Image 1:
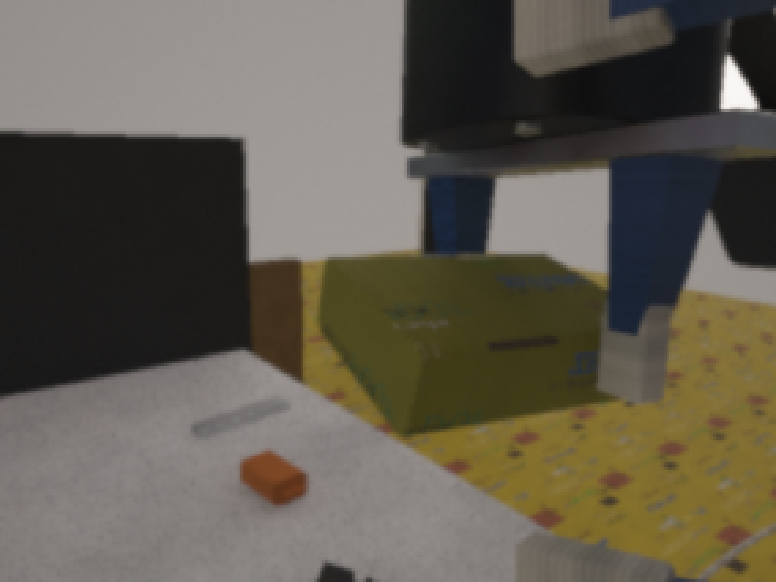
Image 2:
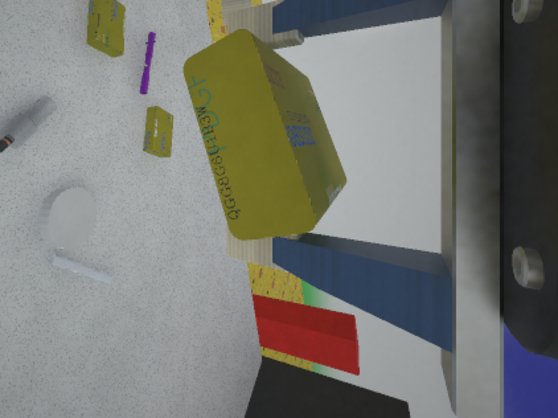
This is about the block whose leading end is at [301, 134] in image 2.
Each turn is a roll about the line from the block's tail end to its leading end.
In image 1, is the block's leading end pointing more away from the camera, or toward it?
toward

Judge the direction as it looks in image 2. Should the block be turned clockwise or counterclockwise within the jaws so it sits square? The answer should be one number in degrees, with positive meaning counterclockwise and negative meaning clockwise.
-18
